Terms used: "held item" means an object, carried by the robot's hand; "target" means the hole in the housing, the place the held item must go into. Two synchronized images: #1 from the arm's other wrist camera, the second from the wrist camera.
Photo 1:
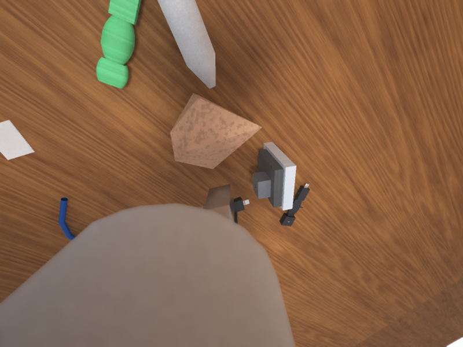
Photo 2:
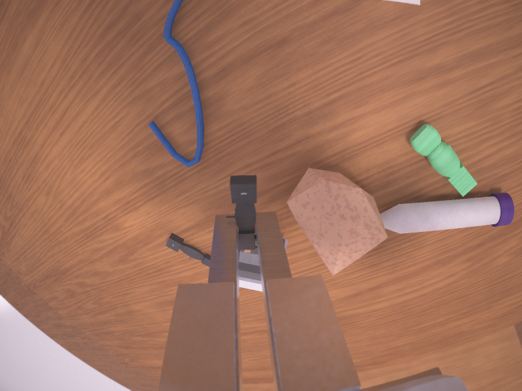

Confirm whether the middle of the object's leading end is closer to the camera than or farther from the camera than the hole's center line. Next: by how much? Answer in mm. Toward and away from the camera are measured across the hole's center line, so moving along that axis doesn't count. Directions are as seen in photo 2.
14.3 mm closer
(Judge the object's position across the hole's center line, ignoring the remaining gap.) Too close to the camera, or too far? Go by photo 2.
Too close.
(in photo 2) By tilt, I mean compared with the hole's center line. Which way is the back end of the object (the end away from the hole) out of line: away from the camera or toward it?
Toward it
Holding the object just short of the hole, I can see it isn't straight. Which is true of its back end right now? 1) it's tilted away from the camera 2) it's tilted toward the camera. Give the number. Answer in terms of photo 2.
2
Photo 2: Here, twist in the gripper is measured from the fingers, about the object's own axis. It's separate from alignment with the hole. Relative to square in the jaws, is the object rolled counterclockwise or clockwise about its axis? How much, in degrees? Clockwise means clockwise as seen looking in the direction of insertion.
Can't tell exactly from this view: somewhere between 38 deg clockwise and 13 deg counterclockwise. A closer look or another angle would help.
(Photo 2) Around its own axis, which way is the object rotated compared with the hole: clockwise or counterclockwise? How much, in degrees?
Unclear from this view: somewhere between 17 deg clockwise and 34 deg counterclockwise. I'd look again from closer, or from another side.
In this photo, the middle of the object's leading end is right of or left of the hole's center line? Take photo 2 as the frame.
left
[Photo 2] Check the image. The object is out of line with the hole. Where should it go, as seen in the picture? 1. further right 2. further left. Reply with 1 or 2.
1
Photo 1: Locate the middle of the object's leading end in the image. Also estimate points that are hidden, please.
[248, 200]
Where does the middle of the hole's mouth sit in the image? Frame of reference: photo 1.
[255, 186]
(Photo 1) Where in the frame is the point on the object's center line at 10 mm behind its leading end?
[236, 205]
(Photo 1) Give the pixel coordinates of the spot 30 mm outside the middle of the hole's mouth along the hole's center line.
[219, 192]
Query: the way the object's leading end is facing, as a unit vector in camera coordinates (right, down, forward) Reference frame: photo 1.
[0.94, -0.30, 0.18]
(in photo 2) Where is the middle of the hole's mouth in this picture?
[254, 246]
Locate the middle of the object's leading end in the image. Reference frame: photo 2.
[247, 251]
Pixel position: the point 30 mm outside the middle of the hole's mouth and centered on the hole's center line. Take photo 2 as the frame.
[258, 211]
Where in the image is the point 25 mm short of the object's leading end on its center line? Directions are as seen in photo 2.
[245, 222]
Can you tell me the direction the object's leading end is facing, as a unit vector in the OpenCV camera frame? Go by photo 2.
[0.01, 0.76, 0.65]
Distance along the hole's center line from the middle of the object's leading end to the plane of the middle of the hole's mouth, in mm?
10.0 mm
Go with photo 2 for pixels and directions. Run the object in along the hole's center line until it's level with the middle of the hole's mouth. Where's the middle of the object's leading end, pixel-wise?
[246, 261]
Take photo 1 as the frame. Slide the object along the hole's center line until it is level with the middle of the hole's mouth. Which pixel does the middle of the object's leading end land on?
[261, 198]
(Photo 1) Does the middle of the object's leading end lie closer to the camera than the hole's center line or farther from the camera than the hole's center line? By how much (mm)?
10.4 mm closer
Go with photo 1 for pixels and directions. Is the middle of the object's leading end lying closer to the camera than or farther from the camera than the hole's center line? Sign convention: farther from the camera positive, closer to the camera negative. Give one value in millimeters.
-10.4
